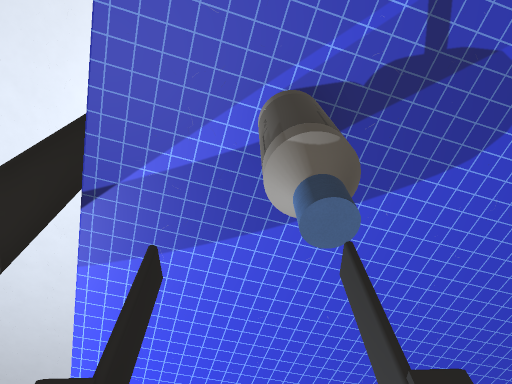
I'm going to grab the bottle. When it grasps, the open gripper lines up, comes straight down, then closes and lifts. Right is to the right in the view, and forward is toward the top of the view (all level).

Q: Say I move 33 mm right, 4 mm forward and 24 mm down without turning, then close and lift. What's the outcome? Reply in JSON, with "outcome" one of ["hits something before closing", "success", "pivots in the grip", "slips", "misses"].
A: {"outcome": "success"}
